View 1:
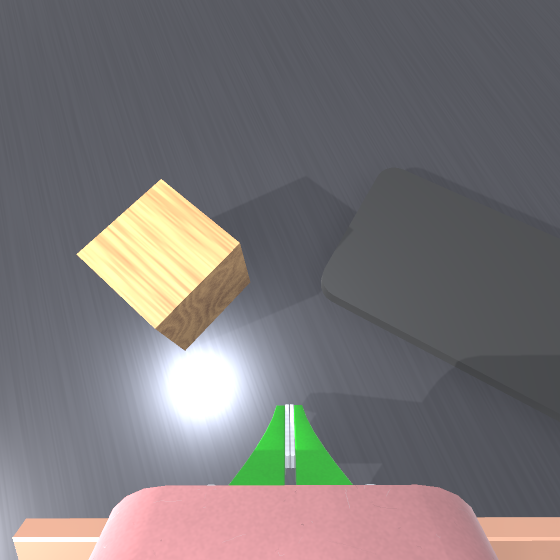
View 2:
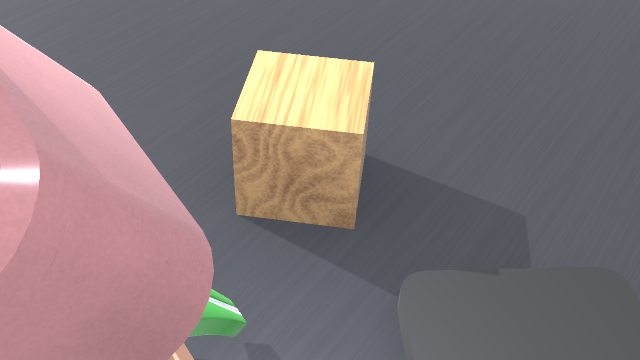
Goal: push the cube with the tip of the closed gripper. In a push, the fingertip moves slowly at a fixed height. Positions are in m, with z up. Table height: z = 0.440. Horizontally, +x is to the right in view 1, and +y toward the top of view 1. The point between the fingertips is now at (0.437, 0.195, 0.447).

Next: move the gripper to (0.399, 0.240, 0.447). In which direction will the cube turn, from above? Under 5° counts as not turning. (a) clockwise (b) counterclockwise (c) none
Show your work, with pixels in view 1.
The push goes from (289, 410) to (195, 294).
In view 1, it goes mostly up.
The center of mass is at (173, 269). Projected to the push's height, it's at (181, 280).
The push's line passes through the center of mass.
Pushing up, through the center of mass, slides it with almost no turn.
Answer: c
